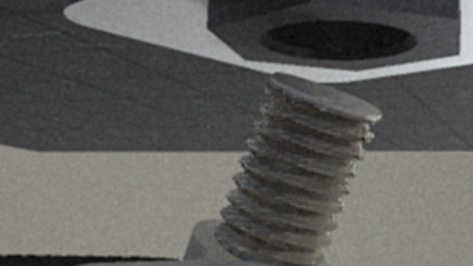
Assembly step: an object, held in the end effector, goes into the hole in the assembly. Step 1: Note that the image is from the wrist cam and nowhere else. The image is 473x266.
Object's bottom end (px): (326, 91)
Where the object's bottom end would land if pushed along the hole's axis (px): (328, 51)
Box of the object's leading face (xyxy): [274, 72, 379, 111]
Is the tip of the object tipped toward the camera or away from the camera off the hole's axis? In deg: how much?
Toward, 17 deg
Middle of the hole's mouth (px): (337, 42)
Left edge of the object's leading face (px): (274, 72)
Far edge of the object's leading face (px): (331, 87)
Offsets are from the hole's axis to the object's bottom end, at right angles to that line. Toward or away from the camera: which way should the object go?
Toward the camera
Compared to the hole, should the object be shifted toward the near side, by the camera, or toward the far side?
Toward the near side, 5 mm.
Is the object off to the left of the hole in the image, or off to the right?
It's off to the left.
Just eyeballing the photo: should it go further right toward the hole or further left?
It should go further right.
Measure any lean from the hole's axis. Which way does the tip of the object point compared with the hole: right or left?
Right
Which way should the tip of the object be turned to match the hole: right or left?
Left
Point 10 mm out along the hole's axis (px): (333, 122)
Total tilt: 25 deg
